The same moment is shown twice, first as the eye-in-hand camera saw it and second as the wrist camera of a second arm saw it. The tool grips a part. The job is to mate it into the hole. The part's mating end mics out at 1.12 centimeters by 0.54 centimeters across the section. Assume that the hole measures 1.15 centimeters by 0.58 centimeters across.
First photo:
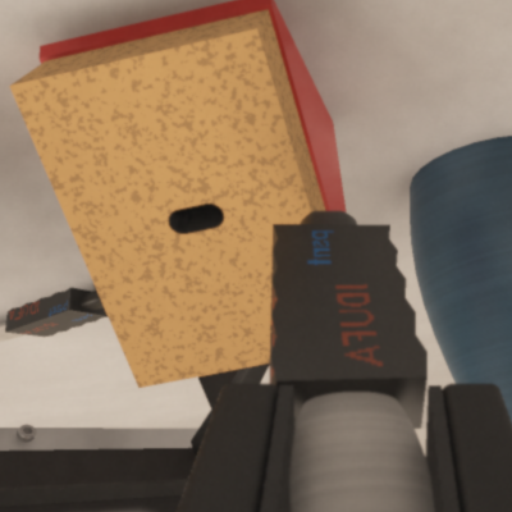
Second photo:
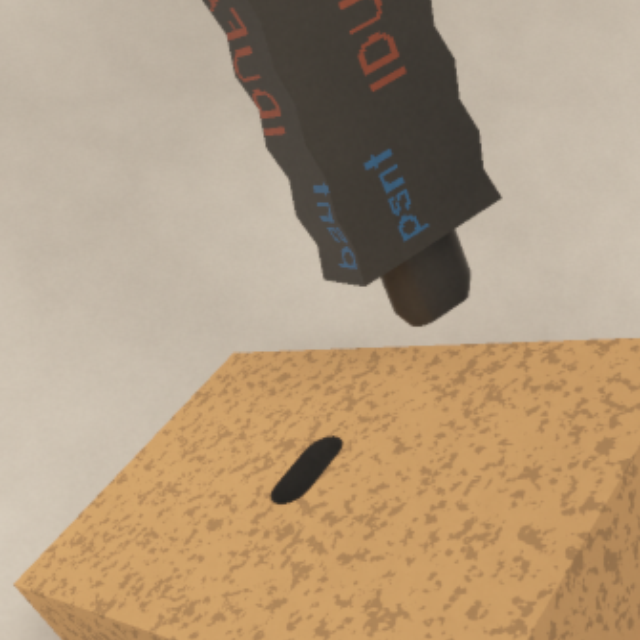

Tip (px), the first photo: (327, 220)
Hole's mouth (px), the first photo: (196, 218)
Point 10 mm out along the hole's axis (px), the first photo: (184, 246)
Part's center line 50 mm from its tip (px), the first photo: (352, 415)
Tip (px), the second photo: (439, 309)
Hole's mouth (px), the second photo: (306, 469)
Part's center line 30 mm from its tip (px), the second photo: (349, 77)
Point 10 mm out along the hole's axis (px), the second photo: (264, 403)
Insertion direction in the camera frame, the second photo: [0.49, 0.76, 0.43]
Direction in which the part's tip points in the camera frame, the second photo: [0.41, 0.83, 0.39]
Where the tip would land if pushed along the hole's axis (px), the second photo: (449, 328)
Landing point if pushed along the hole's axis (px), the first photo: (328, 212)
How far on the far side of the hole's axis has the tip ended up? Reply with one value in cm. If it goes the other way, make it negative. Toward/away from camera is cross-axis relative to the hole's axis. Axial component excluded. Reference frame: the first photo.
-0.88
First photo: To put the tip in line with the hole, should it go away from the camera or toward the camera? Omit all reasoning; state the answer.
Away
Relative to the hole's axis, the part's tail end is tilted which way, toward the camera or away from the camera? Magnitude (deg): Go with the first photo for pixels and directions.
Toward, 2°
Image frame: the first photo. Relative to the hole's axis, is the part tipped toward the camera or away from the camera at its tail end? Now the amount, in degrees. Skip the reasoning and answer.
Toward, 2°
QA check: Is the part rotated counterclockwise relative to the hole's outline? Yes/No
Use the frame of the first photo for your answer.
No
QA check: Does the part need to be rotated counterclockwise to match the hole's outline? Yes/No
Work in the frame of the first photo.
Yes
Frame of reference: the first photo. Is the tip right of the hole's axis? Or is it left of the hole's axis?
Right
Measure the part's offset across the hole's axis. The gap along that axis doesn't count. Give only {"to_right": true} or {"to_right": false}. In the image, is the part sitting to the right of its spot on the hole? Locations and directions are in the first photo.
{"to_right": true}
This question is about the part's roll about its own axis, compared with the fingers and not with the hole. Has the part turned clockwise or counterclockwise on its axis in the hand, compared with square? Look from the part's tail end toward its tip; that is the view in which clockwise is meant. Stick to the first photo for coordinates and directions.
Clockwise
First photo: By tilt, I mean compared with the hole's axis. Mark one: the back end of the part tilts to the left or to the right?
right
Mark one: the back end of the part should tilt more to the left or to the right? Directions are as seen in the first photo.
left
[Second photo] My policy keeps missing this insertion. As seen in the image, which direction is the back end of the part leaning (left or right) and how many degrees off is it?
Right, 6 degrees
